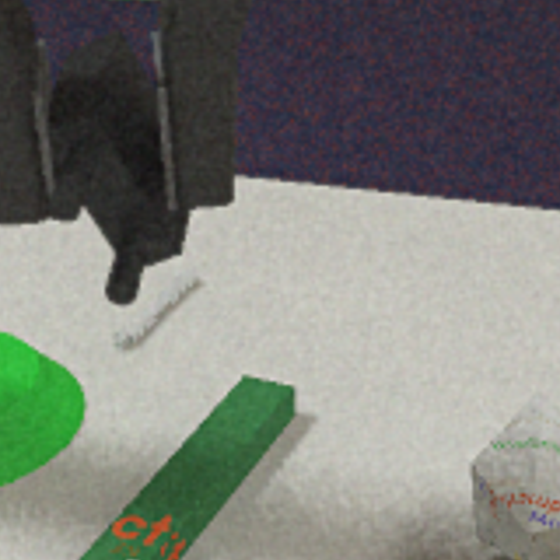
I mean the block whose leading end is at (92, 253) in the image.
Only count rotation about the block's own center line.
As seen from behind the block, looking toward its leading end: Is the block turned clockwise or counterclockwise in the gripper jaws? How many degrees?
24° clockwise
